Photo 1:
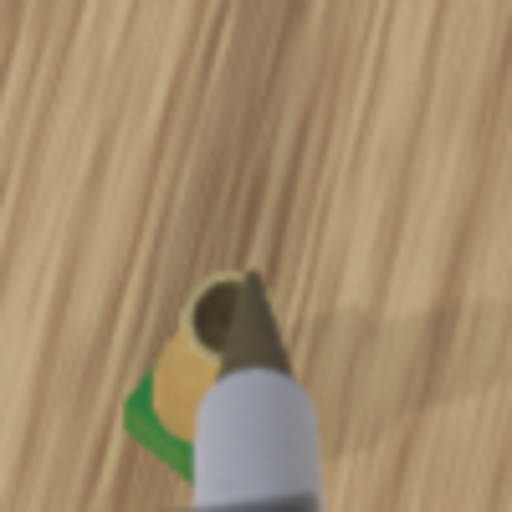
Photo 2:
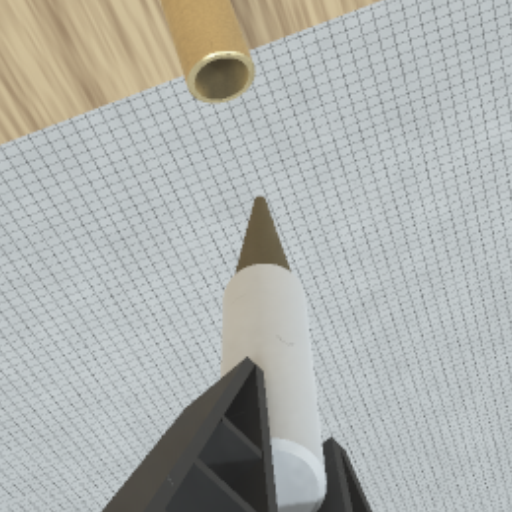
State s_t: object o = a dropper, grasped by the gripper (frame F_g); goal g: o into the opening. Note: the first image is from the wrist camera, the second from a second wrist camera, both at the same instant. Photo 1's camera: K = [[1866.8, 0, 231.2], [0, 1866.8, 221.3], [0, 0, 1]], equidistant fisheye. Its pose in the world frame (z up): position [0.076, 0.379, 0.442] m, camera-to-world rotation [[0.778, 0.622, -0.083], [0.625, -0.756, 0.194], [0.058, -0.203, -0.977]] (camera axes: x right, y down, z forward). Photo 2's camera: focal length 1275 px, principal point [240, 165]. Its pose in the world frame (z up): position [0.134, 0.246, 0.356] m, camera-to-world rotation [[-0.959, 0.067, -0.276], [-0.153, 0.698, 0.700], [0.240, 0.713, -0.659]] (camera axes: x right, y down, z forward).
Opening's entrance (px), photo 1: [231, 318]
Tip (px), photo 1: [252, 277]
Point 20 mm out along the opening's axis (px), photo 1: [239, 296]
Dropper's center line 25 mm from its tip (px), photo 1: [254, 351]
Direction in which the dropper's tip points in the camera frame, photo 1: [0.00, -0.33, 0.94]
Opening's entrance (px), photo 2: [221, 78]
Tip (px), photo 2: [260, 201]
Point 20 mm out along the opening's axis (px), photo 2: [244, 145]
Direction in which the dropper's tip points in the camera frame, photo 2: [0.00, -0.33, 0.94]
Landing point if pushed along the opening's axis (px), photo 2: [219, 81]
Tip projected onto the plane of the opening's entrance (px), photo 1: [236, 317]
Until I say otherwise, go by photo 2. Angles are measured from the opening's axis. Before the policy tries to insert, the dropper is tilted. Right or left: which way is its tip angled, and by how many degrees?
Right, 6 degrees
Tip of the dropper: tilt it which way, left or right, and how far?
6° to the left
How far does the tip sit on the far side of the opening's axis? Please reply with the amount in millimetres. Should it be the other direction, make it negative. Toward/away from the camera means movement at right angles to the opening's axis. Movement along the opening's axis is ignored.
0
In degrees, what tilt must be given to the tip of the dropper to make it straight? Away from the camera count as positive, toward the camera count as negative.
-31°
